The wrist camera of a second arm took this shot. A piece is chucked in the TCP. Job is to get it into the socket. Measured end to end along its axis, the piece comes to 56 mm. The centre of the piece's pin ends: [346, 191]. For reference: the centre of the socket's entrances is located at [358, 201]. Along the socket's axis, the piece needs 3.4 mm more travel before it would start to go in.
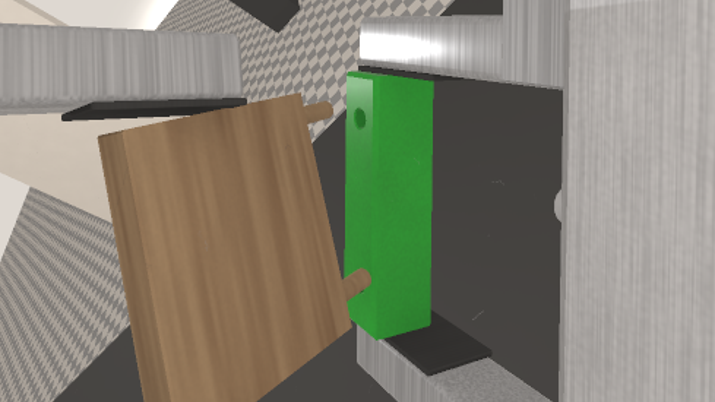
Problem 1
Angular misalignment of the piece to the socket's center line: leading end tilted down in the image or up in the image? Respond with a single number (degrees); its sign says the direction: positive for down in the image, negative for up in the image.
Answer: -10.3
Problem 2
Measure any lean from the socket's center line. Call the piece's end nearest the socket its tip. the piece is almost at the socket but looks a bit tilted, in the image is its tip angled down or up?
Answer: its tip is angled up.
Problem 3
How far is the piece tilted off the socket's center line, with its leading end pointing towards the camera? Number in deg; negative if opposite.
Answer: -21.1
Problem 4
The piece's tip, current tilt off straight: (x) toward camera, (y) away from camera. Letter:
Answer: y
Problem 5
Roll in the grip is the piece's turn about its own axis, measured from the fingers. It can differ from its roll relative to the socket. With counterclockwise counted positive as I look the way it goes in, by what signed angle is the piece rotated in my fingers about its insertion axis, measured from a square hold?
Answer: 1.7°
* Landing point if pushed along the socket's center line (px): [358, 189]
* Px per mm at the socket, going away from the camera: 2.3
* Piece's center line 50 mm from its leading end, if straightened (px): [118, 223]
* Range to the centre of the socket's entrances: 13.9 cm
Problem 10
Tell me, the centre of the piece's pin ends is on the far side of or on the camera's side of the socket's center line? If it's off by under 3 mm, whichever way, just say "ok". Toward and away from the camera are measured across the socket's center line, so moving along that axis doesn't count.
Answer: ok
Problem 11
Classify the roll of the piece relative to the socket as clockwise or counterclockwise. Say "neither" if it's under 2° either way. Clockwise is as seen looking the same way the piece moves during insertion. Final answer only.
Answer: Counterclockwise
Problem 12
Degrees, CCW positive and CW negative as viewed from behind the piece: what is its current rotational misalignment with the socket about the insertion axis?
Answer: 13.8°
